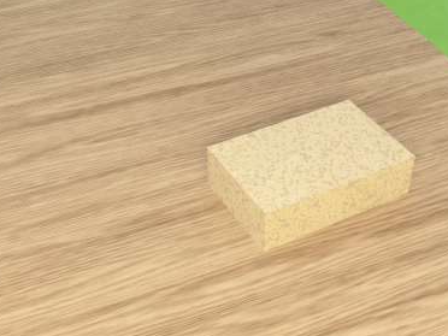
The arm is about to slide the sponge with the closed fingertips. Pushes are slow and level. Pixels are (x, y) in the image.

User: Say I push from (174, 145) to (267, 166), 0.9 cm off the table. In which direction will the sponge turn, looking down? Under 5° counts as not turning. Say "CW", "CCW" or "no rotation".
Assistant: CCW
